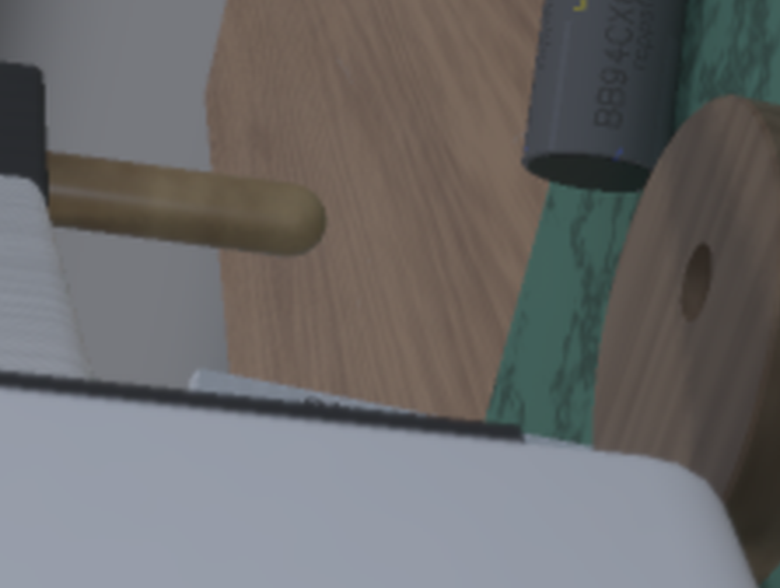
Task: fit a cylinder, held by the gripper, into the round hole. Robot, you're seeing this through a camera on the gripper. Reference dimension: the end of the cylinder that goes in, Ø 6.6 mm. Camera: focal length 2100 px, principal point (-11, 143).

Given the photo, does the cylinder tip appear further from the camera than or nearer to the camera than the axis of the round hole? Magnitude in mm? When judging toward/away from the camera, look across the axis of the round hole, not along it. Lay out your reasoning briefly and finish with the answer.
Tip at (325, 224), round hole at (696, 282)
Gap along the axis ≈ 33.5 mm
Pushed straight in, it lands at (701, 300)
Its miss has a component of 8.0 px nearer to the camera
Scale that way ≈ 3.89 px/mm
Offset = 8.0 / 3.89 = 2.1 mm
So: nearer, 2.1 mm
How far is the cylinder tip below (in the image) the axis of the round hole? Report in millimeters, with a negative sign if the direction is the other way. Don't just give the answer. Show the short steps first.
Tip at (325, 224), round hole at (696, 282)
Gap along the axis ≈ 33.5 mm
Pushed straight in, it lands at (701, 300)
Its miss has a component of 16.2 px toward the bottom of the picture
Scale that way ≈ 11.37 px/mm
Offset = 16.2 / 11.37 = 1.4 mm
So: 1.4
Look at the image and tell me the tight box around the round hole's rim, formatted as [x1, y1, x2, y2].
[681, 243, 712, 321]
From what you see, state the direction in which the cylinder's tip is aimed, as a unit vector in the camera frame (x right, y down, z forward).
[0.99, 0.13, 0.01]
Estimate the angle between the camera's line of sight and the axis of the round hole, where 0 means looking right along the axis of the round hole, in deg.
71°
